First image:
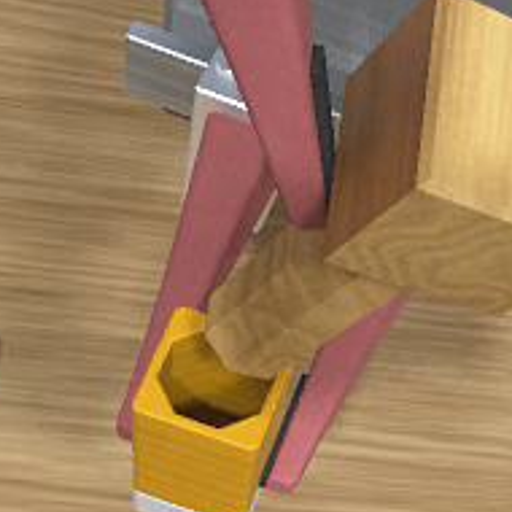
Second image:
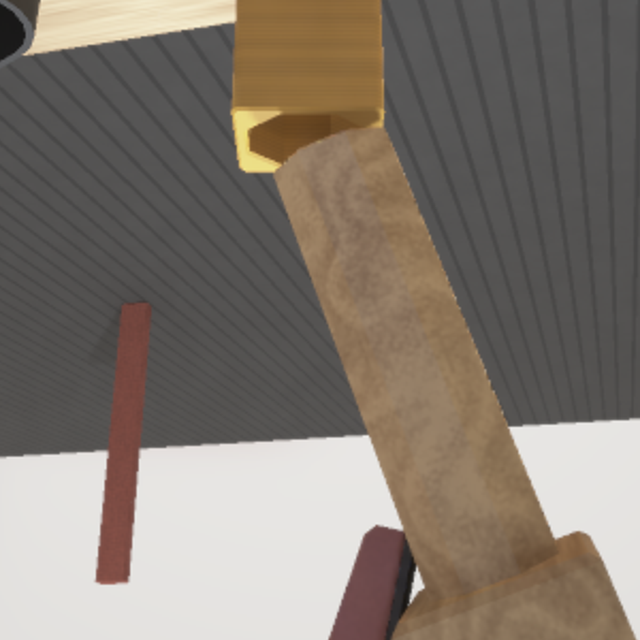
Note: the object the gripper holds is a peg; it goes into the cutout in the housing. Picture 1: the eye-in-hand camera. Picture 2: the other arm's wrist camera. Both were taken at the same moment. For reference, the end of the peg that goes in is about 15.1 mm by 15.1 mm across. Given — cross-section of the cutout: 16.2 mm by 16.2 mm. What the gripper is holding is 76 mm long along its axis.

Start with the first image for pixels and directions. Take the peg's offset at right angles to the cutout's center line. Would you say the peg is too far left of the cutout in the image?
No
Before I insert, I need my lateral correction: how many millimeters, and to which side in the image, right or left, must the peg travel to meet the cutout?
4.6 mm, left
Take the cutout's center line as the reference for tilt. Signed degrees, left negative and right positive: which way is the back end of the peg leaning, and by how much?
+18.1°
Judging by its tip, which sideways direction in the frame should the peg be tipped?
Right
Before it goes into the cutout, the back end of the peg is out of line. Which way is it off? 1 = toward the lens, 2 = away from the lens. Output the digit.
1
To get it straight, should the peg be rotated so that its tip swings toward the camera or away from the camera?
Toward the camera
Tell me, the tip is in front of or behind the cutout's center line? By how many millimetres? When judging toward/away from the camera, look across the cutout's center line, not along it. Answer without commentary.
6.2 mm behind
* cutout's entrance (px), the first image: (216,375)
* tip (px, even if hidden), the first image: (253,328)
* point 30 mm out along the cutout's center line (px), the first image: (228,266)
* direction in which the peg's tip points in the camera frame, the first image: [-0.53, 0.19, 0.83]
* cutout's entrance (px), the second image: (308,143)
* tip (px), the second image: (331,154)
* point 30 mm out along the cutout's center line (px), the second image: (307,362)
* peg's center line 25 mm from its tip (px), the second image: (404,339)
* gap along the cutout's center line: 5.0 mm
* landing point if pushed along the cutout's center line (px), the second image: (331,119)
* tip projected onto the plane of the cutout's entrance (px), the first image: (251,345)
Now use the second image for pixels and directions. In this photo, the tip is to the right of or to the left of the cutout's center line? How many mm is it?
3.1 mm right
